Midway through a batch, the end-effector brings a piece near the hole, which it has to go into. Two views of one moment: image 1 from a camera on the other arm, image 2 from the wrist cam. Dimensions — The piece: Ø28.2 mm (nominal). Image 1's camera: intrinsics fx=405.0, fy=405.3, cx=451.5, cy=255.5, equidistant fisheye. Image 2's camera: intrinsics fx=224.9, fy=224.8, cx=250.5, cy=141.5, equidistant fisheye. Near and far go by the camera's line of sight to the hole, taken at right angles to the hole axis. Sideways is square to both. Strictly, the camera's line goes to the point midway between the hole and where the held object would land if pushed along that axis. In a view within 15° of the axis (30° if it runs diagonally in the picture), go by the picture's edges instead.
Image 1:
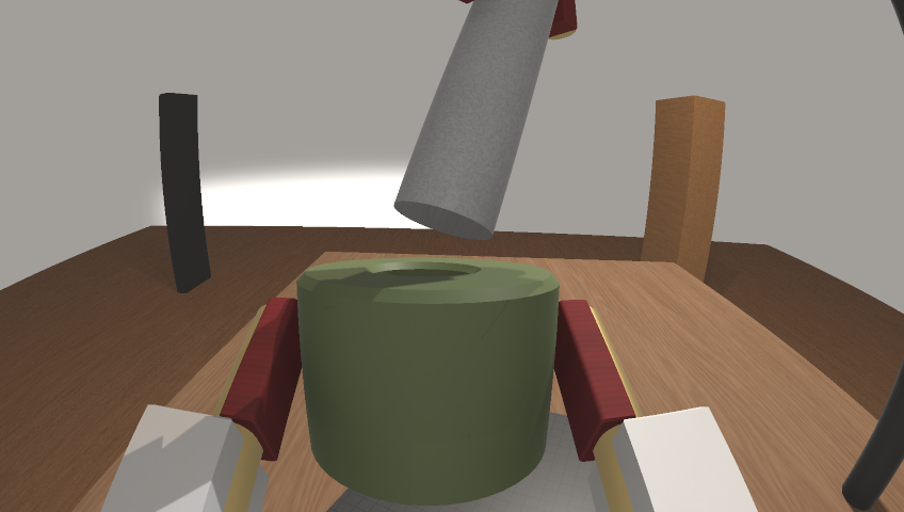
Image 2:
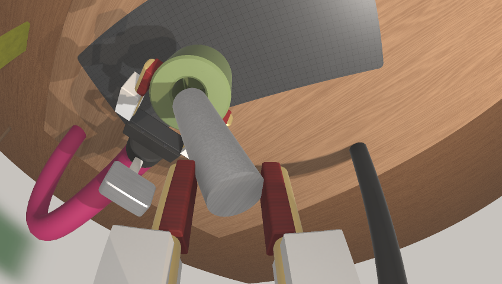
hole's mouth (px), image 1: (422, 268)
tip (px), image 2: (190, 105)
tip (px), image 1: (442, 221)
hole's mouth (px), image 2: (188, 94)
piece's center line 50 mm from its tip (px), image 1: (491, 74)
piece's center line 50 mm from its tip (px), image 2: (207, 140)
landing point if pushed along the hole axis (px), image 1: (442, 268)
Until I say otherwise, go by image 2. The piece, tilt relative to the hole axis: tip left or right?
left
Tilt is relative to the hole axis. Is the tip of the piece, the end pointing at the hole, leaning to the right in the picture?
No
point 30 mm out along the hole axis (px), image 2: (180, 111)
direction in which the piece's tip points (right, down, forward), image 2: [-0.42, -0.54, 0.73]
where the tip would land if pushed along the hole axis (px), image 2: (193, 98)
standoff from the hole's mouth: 1.27 cm
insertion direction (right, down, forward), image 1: [-0.01, 1.00, 0.09]
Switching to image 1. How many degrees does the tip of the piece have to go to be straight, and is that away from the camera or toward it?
13°, away from the camera
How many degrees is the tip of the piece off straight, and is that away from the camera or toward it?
13°, toward the camera
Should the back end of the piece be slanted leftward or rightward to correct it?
It should be slanted leftward.
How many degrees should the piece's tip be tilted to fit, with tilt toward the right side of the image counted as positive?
17°
